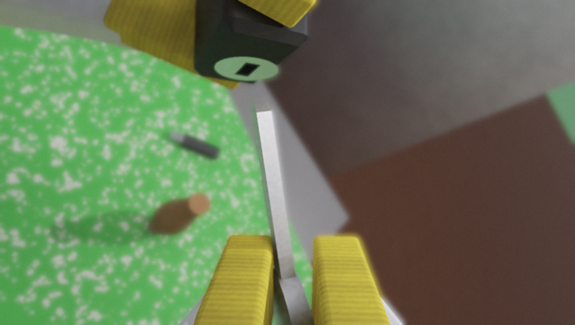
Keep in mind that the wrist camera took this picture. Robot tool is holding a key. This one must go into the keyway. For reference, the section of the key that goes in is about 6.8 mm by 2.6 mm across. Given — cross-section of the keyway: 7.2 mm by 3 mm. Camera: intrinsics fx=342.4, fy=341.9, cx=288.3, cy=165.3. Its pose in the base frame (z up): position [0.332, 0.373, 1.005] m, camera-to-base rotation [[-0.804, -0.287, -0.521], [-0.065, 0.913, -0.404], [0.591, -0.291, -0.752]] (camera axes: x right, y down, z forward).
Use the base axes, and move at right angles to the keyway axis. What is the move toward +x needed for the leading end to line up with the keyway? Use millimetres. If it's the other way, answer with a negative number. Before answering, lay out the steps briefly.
Move to the right ≈ -2.2 mm, along [-0.86, -0.09, 0.50]
Move away from the viewer ≈ 7.5 mm, along [-0.45, -0.31, -0.84]
x: -2.2 × -0.86 + 7.5 × -0.45 = -1.5 mm
Answer: -1.5
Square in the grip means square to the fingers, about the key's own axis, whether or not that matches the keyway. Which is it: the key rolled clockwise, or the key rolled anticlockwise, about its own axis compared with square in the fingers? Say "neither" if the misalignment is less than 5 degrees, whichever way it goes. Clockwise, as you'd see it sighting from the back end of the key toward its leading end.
Clockwise
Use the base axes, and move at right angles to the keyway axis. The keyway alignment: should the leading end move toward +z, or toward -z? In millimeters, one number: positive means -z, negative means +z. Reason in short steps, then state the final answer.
Move to the right ≈ -2.2 mm, along [-0.86, -0.09, 0.50]
Move away from the viewer ≈ 7.5 mm, along [-0.45, -0.31, -0.84]
z: -2.2 × 0.5 + 7.5 × -0.84 = -7.4 mm
Answer: 7.4
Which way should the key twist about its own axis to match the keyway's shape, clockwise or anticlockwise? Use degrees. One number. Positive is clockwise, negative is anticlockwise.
12
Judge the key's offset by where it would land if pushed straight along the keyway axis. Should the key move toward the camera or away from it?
away
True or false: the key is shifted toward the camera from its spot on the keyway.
True
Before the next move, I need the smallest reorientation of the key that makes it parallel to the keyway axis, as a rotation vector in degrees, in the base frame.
[2, -2, -12]
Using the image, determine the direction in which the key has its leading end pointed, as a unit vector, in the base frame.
[0.43, -0.87, 0.25]
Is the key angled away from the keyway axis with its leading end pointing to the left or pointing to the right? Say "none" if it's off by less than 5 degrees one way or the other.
Left
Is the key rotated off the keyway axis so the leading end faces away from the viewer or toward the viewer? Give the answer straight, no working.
Toward
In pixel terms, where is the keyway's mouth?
x=247, y=69
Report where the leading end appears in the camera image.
x=258, y=97
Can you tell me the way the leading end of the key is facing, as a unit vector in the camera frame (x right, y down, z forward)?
[-0.14, -0.99, -0.06]
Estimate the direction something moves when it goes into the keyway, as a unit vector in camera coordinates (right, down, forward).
[0.00, -1.00, 0.09]
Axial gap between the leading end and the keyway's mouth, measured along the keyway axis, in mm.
7.9 mm
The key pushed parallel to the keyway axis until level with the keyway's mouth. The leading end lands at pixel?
x=258, y=54
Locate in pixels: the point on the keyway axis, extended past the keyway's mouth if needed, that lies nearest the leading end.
x=246, y=108
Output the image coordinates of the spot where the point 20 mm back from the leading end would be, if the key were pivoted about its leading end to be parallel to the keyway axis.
x=256, y=210
